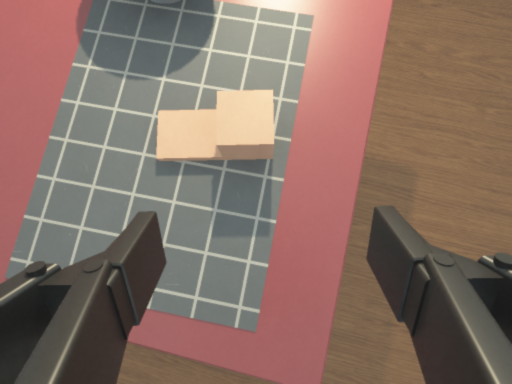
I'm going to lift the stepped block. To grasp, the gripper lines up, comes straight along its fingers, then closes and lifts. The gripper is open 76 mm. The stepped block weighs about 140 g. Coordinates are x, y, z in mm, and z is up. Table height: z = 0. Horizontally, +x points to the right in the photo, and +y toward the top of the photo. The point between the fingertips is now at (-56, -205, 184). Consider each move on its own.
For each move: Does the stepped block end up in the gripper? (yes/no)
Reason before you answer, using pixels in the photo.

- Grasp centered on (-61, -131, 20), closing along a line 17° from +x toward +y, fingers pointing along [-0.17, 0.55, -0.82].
Open fingertips: (220, 173) and (297, 149)
Their height above the table: 20 mm
Way in: clear.
The fingers overlap it by 7 mm from their tips.
They meet a corner or a slope.
That's too steep for friction to hold.
Answer: no

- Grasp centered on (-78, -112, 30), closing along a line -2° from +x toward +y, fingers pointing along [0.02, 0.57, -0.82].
Open fingertips: (199, 137) and (280, 139)
Their height above the table: 30 mm
Way in: clear.
The fingers overlap it by 21 mm from their tips.
Width at the pads: 50 mm
Once gripped, the pads press on it head-on.
Weight: about 140 g
Center of mass: (233, 129)
The pads can hold that.
Answer: yes

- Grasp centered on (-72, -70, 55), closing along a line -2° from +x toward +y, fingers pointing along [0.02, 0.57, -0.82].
Open fingertips: (201, 82) and (289, 83)
Their height above the table: 55 mm
Way in: clear.
Between the pads: nothing. They close 2 mm short of it.
Answer: no
